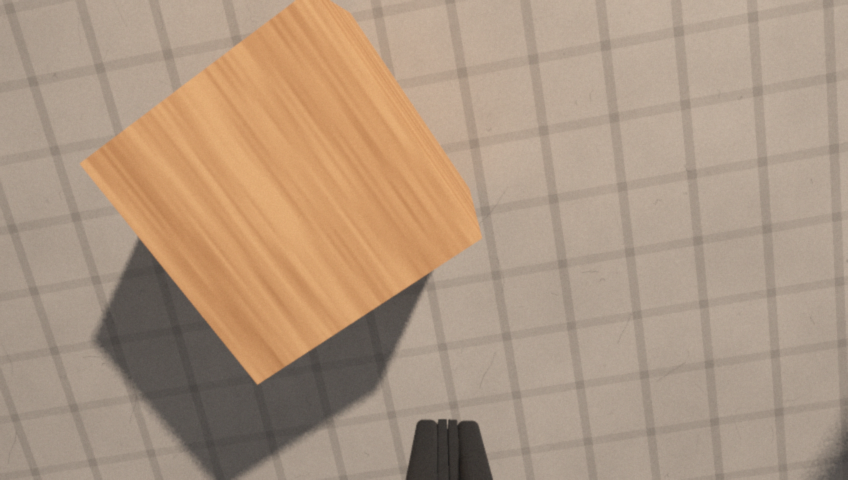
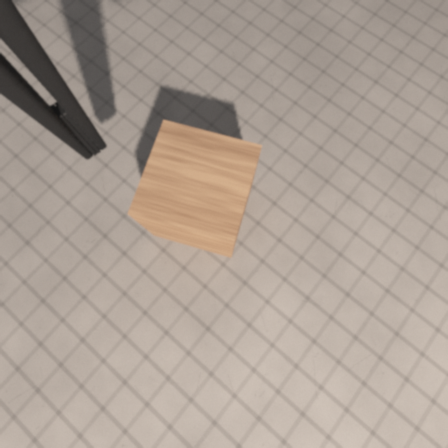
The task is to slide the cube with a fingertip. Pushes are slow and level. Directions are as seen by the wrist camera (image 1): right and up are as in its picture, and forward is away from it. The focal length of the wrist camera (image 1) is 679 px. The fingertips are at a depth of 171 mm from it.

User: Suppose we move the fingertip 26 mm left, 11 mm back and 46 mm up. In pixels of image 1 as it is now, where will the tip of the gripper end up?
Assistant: (339, 255)

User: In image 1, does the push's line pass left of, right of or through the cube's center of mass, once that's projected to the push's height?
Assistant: Through it

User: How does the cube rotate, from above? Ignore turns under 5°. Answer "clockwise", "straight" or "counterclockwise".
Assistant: straight
